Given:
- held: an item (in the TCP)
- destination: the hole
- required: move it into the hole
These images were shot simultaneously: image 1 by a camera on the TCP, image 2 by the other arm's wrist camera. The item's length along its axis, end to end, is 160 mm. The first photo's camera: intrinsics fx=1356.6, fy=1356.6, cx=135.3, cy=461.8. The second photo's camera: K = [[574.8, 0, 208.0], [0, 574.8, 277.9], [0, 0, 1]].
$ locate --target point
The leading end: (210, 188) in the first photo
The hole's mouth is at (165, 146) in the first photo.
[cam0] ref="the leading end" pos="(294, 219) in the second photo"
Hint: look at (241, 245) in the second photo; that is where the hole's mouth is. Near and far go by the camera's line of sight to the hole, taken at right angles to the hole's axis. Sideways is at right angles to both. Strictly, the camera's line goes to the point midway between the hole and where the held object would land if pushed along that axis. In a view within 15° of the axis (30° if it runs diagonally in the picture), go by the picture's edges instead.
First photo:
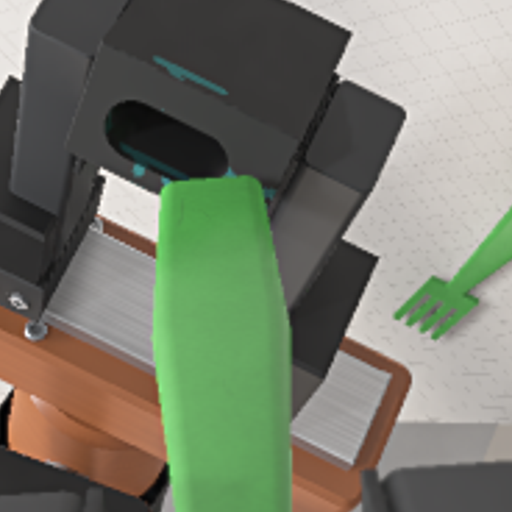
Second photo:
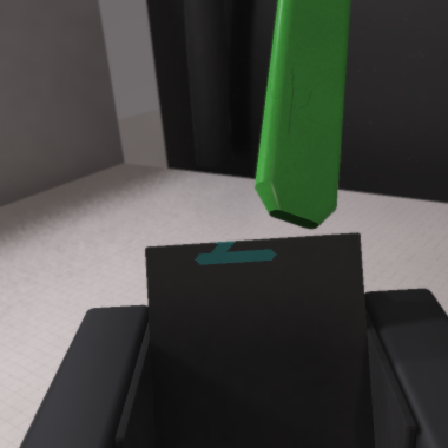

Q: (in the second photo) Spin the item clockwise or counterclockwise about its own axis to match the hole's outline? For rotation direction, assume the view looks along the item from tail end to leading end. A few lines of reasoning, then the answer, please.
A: Across its leading end, its midline runs from (270, 211) to (317, 227)
Matched to the hole, that would run from (266, 217) to (321, 222)
So it's rolled about 27° counterclockwise
Final answer: clockwise
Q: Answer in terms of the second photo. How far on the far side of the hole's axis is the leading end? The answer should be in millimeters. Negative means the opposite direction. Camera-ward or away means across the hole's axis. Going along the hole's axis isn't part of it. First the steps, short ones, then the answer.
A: The second photo: leading end at (294, 219), hole at (241, 245)
The first photo: leading end at (210, 188), hole at (165, 146)
Let g be the gap along the axis, d the offset away from the second photo's camera, and s the offset to the right in the second photo
s ≈ 8.9 mm
In the second photo it looks 3.6 mm out along the axis: 1.0 g - 0.09 d = 3.6
In the first photo it looks 1.4 mm out along the axis: 0.53 g - 0.84 d - 0.1 s = 1.4
Solving: g = 3.6 mm, d = -0.5 mm
Final answer: -0.5
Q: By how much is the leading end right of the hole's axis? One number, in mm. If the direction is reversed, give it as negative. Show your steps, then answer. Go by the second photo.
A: Leading end at (294, 219), hole at (241, 245)
Gap along the axis ≈ 3.5 mm
Pushed straight in, it lands at (295, 241)
Its miss has a component of 54.2 px right
Scale that way ≈ 6.09 px/mm
Offset = 54.2 / 6.09 = 8.9 mm
Final answer: 8.9
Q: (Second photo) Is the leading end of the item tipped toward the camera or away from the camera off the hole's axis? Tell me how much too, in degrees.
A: toward, 20°
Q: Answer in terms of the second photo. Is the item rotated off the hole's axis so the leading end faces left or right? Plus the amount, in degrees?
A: left, 9°
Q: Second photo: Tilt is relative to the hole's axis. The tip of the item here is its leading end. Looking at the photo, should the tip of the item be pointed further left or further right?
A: It should be pointed further right.
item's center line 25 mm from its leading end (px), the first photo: (214, 237)
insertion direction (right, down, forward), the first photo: [0.31, -0.63, 0.71]
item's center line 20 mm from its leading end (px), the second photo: (303, 118)
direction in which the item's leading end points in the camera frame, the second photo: [-0.14, 0.93, -0.35]
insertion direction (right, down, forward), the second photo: [0.06, 1.00, -0.03]
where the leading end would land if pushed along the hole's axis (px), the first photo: (216, 176)
